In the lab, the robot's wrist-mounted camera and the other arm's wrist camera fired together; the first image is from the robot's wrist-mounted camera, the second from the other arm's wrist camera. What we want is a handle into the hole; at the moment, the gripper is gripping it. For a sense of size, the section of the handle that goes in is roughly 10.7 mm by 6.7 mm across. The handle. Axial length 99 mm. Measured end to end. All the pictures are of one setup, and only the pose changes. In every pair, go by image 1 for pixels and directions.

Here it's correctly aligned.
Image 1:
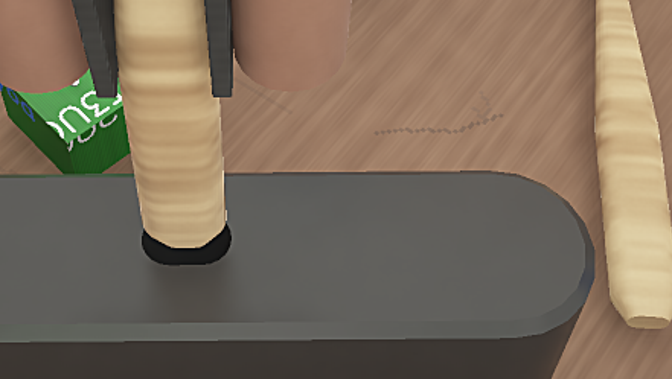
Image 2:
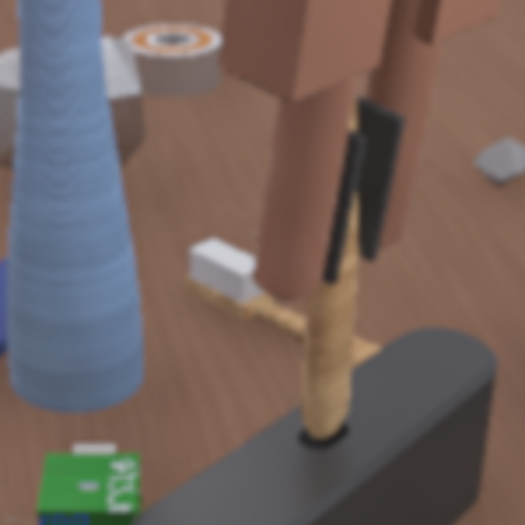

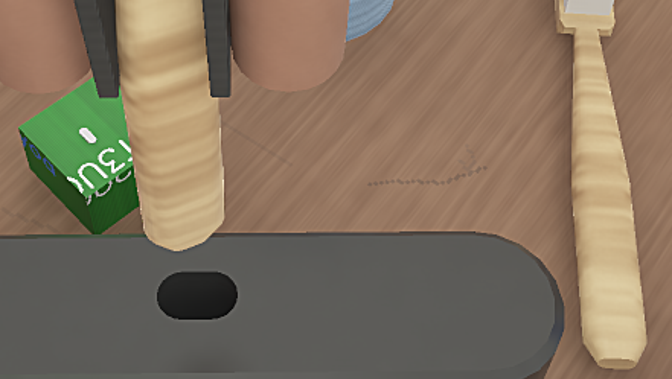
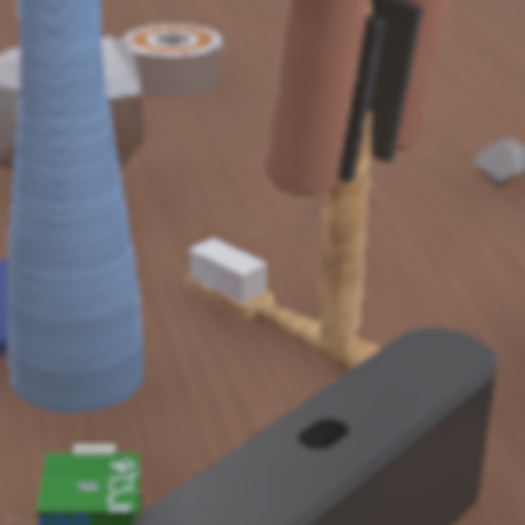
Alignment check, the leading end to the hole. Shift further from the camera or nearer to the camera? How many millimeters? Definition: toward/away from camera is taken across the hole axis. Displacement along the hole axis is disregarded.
Further, 2 mm
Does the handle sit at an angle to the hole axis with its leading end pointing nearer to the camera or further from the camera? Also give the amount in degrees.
0°
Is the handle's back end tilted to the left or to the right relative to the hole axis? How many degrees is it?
0°
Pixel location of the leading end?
(186, 234)
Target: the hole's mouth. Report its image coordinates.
(197, 295)
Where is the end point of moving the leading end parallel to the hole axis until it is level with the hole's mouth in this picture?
(194, 310)
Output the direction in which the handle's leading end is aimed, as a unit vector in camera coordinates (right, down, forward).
[0.00, 0.60, 0.80]

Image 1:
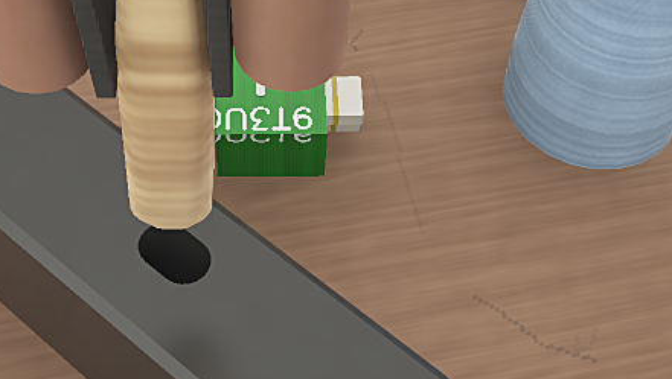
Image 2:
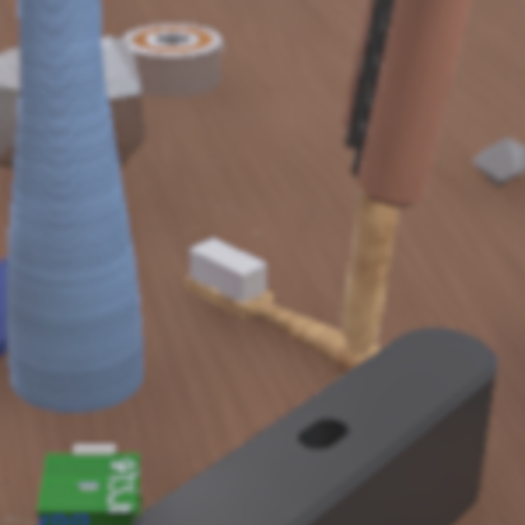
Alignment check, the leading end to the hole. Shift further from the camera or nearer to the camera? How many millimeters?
Further, 5 mm
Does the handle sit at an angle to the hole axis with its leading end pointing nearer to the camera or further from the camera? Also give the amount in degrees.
Further, 5°
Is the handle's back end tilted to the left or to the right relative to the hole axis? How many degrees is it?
Right, 2°
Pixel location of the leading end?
(172, 215)
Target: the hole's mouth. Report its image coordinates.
(174, 252)
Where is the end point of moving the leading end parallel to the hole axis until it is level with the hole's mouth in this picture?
(179, 285)
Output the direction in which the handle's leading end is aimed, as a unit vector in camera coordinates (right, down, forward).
[-0.04, 0.53, 0.85]

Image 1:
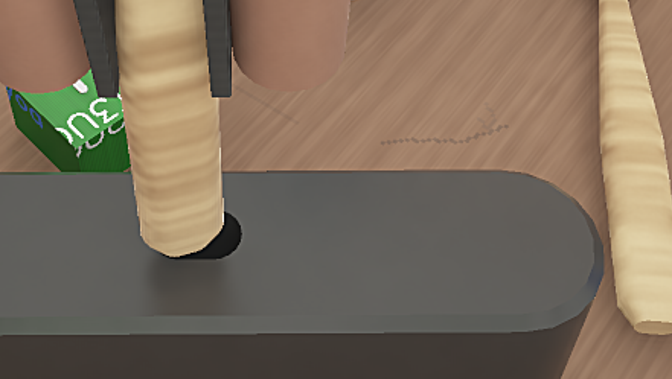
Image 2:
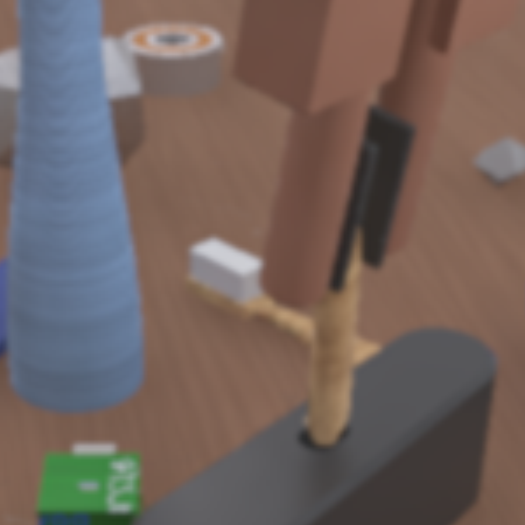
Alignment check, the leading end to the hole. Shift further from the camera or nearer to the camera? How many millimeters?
Further, 2 mm
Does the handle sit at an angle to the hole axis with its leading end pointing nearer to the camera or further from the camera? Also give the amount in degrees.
Further, 1°
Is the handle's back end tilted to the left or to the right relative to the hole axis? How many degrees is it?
0°
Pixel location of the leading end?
(183, 240)
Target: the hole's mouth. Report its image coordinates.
(196, 234)
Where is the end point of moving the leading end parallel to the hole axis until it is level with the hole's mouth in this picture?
(184, 246)
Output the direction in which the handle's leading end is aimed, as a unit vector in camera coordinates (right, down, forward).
[0.00, 0.62, 0.79]

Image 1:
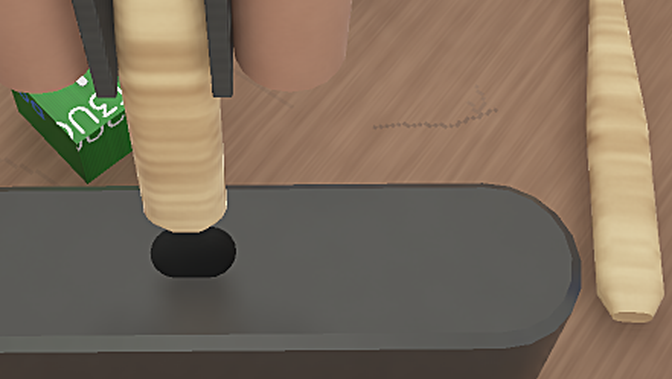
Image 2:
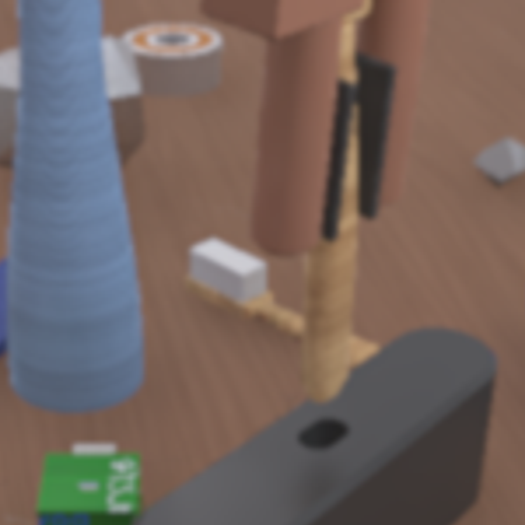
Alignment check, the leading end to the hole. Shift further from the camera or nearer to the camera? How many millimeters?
0 mm
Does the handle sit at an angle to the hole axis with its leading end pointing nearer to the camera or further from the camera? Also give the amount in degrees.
0°
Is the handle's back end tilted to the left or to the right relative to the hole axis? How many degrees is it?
0°
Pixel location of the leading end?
(186, 218)
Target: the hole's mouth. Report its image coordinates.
(193, 251)
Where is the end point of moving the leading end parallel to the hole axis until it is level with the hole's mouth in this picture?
(190, 250)
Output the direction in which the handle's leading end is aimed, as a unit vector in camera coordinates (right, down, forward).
[0.01, 0.54, 0.84]
